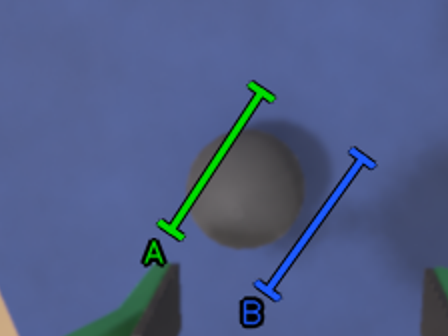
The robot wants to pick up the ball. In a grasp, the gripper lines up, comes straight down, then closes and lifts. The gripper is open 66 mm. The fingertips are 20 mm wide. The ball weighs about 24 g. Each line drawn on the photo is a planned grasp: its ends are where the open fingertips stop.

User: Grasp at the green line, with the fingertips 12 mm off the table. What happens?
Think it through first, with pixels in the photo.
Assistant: Open fingertips: (170, 230) and (261, 91)
Way in: clear.
The fingers overlap it by 30 mm from their tips.
Width at the pads: 40 mm
Once gripped, the pads press on it about 20° from head-on.
Weight: about 24 g
Center of mass: (246, 187), 14 mm horizontally from the middle of where it's gripped
The pads can hold that.
Answer: It's held firmly, and lifts cleanly.
